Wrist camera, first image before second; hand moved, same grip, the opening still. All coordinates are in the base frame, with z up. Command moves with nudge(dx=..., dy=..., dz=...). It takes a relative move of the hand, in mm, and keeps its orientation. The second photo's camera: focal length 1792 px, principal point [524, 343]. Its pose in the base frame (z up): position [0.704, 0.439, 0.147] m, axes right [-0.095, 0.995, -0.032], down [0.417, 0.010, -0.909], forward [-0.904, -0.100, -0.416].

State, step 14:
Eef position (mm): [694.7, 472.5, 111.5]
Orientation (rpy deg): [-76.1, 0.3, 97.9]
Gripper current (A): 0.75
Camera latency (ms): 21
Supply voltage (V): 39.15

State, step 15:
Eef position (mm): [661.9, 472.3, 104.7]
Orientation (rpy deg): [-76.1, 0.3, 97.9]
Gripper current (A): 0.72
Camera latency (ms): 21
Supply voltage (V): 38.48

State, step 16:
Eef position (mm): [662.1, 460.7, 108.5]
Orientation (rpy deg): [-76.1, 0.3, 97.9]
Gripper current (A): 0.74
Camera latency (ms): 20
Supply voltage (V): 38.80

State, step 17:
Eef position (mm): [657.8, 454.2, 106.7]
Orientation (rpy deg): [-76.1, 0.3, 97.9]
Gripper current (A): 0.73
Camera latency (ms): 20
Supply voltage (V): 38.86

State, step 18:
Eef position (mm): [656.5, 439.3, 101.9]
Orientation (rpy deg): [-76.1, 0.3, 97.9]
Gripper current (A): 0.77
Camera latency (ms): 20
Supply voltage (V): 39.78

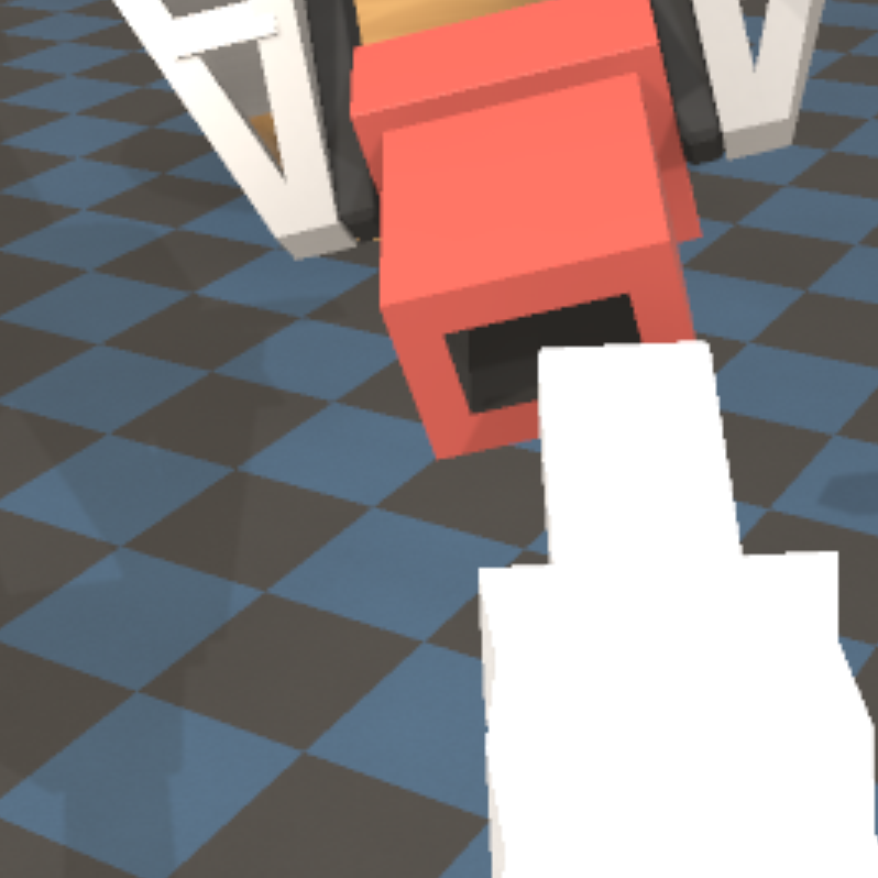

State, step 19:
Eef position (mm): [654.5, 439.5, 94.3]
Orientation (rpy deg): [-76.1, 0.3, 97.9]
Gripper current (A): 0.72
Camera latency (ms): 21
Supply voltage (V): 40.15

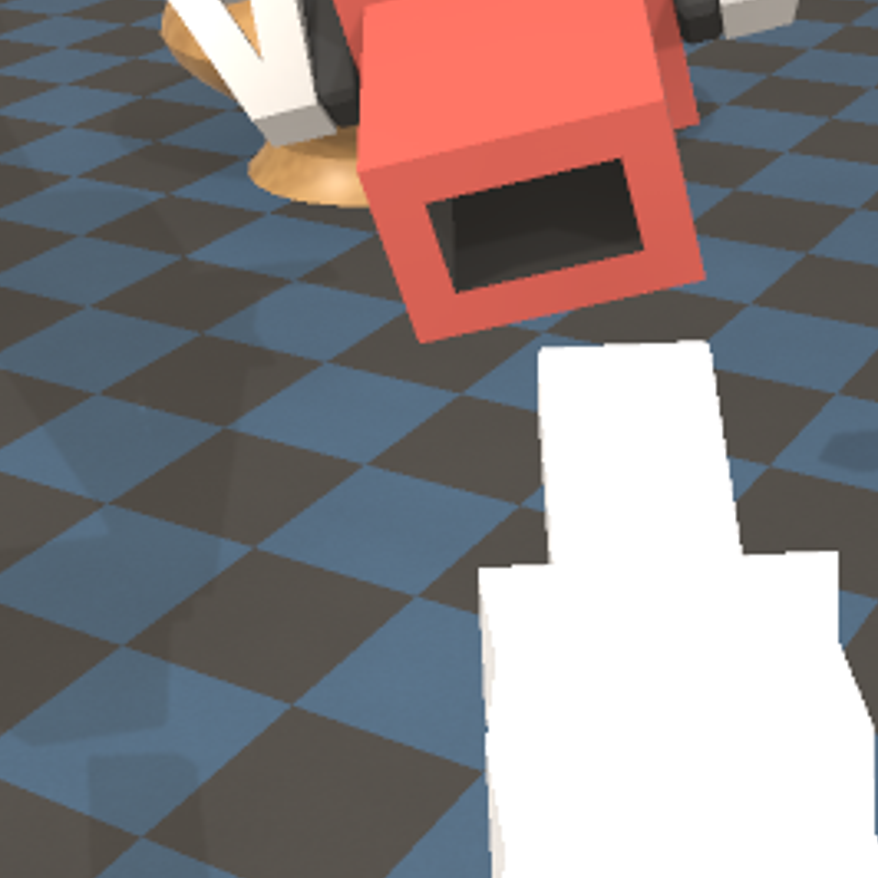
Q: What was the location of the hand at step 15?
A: [661.9, 472.3, 104.7]
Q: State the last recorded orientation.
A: [-76.1, 0.3, 97.9]
